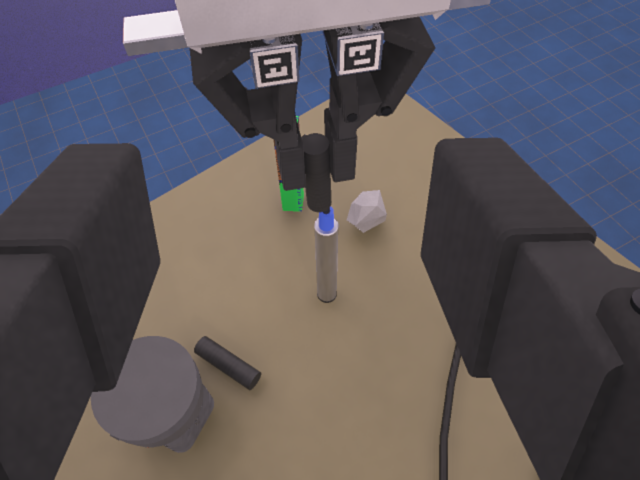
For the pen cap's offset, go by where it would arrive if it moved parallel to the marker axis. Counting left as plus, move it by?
-4 mm

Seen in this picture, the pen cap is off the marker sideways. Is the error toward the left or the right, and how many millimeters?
Toward the left, 4 mm

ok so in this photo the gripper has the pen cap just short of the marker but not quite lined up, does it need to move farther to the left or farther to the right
farther to the right

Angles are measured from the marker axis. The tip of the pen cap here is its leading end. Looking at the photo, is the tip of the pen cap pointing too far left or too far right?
It's pointing too far right.

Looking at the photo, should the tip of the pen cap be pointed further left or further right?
It should be pointed further left.

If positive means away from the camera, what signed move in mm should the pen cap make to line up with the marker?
+1 mm
